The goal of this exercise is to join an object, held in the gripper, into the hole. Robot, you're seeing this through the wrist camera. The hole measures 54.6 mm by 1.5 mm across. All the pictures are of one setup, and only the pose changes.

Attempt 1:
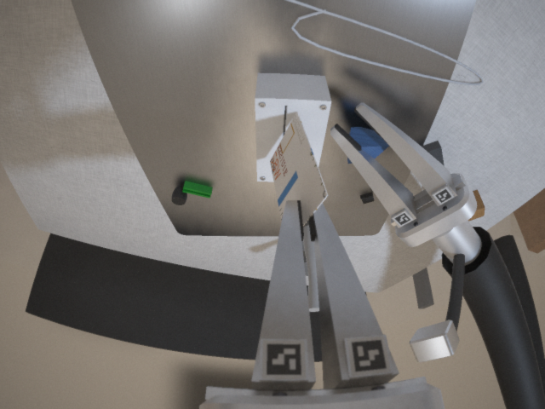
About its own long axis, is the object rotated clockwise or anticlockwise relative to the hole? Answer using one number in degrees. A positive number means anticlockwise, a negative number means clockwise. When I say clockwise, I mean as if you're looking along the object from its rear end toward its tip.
-22
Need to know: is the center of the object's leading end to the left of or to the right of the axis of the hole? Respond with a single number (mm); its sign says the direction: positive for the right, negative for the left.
-1.1
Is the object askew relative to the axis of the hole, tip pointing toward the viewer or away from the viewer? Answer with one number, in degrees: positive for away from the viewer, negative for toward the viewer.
3
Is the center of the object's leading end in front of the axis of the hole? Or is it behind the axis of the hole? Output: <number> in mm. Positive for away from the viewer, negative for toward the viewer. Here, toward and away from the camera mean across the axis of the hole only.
2.5
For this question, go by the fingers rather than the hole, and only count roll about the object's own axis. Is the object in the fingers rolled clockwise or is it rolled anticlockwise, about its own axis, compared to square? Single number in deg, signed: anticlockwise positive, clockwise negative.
-22
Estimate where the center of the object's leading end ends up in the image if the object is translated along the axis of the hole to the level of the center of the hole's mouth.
[282, 135]

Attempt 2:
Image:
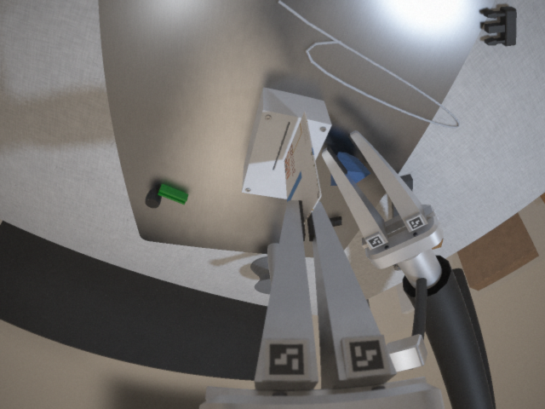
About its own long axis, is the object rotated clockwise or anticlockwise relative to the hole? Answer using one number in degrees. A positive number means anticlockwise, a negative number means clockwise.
-1
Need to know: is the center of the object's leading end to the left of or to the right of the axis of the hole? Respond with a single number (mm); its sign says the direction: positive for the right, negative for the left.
12.0
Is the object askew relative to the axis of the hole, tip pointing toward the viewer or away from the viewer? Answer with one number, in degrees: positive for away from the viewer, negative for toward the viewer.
-1
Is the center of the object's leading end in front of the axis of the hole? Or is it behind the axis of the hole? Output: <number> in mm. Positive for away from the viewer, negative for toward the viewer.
-12.2
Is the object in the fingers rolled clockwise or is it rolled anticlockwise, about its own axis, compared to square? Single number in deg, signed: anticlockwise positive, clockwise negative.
-14
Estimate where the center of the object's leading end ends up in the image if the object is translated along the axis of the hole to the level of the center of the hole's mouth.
[293, 135]

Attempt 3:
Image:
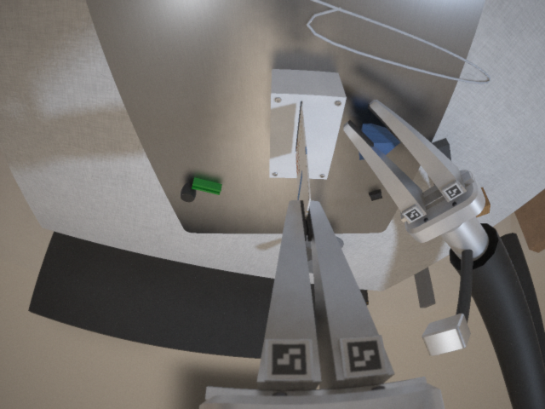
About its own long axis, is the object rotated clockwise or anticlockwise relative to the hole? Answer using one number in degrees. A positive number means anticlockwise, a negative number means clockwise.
0
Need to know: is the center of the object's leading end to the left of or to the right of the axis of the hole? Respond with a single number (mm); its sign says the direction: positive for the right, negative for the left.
0.0
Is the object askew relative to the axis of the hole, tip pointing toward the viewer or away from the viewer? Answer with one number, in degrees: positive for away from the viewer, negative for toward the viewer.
0
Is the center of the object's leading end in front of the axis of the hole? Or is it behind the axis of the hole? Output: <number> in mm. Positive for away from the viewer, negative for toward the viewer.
0.0
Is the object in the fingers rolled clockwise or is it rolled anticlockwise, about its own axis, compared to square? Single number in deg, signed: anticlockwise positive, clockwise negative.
0
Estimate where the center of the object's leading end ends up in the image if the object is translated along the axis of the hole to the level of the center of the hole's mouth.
[298, 128]

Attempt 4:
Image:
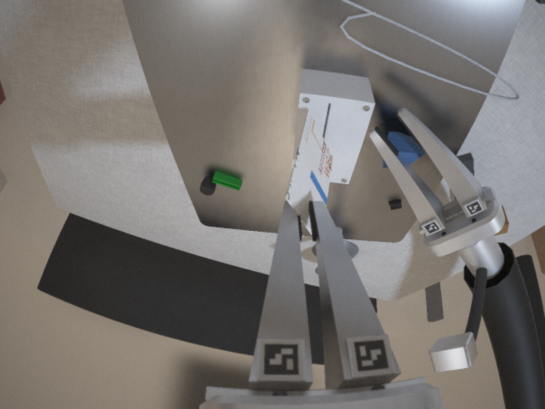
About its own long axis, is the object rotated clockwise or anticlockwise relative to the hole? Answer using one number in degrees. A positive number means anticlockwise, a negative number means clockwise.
29
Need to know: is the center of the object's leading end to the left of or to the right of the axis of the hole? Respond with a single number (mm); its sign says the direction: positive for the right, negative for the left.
-2.6
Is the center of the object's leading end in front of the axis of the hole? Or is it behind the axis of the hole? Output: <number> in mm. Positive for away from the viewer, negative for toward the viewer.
1.4
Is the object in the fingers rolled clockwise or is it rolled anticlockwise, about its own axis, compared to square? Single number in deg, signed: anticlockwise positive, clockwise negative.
29
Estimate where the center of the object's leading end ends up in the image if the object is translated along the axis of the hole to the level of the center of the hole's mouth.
[321, 132]

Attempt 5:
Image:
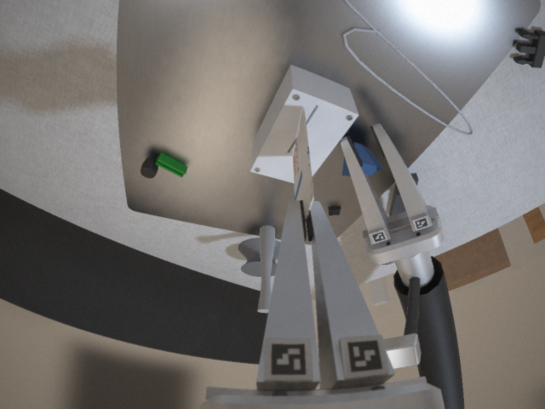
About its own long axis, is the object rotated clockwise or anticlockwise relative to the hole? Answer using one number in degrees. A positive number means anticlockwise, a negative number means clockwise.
16
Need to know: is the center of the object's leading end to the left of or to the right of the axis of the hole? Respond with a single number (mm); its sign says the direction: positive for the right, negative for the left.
-3.2
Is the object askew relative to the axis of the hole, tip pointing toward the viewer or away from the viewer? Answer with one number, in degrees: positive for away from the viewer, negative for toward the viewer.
0
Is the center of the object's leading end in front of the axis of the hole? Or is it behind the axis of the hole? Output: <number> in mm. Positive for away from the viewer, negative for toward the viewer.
1.9
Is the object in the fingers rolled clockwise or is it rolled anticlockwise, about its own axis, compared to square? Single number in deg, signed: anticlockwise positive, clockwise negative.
-4
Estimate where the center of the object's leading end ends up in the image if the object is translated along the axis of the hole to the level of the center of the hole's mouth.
[298, 132]

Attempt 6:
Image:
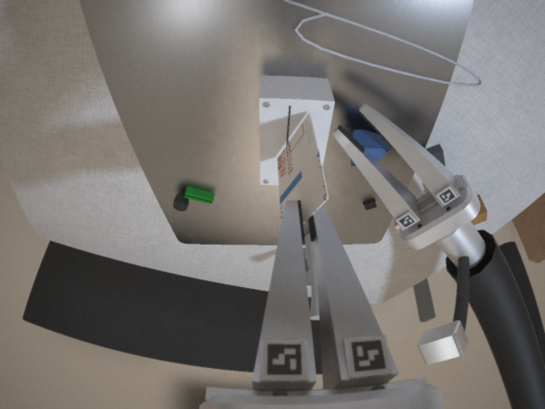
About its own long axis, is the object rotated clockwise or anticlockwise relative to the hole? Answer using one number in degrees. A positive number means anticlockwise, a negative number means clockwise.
-25
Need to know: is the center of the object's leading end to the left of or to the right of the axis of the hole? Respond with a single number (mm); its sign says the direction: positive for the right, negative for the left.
3.8
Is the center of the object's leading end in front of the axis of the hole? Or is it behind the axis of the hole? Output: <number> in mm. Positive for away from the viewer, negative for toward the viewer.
1.1
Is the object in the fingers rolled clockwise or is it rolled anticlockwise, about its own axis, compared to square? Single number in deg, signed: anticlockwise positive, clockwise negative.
-25
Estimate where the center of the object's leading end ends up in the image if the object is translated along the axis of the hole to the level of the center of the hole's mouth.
[292, 134]

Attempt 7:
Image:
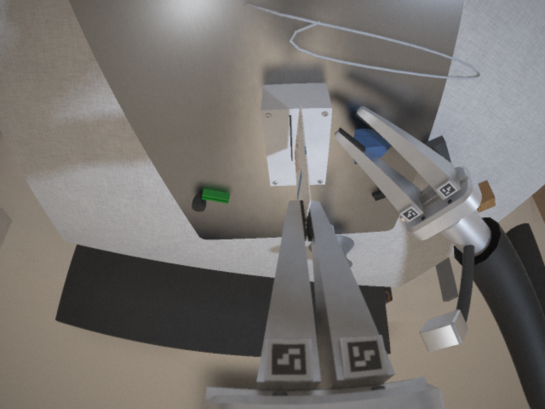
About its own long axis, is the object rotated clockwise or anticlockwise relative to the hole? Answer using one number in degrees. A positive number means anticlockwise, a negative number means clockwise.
-5
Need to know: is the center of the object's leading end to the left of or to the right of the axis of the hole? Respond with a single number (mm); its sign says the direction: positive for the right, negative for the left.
5.8
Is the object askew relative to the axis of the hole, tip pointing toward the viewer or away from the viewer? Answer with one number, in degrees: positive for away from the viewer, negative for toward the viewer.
-2
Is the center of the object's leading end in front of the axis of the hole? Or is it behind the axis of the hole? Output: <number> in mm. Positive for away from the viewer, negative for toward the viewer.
-19.6
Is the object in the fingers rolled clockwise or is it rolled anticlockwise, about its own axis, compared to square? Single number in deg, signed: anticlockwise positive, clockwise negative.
0
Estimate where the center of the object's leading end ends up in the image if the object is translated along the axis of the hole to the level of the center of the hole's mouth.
[297, 122]

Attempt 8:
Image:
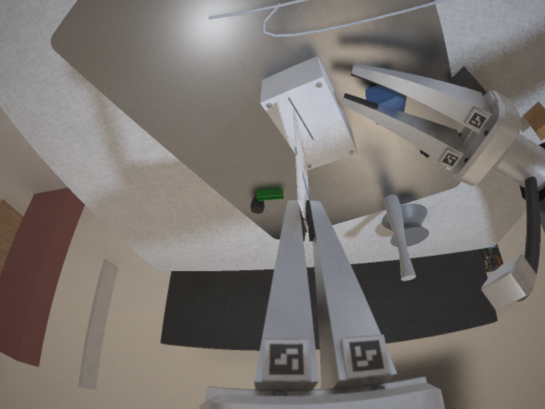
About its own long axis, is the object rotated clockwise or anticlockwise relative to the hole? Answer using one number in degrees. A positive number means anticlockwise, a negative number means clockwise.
-14
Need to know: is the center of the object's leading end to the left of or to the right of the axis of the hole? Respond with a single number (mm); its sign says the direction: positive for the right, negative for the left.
-2.6
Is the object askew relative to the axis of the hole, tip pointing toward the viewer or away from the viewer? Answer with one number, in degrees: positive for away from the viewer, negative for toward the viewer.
0
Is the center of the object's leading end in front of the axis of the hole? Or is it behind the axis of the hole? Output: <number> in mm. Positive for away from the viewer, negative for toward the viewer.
-7.4
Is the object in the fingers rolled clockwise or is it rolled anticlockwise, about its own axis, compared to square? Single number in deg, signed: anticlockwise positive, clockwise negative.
15
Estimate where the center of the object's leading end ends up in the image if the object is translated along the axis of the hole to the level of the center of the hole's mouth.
[298, 114]
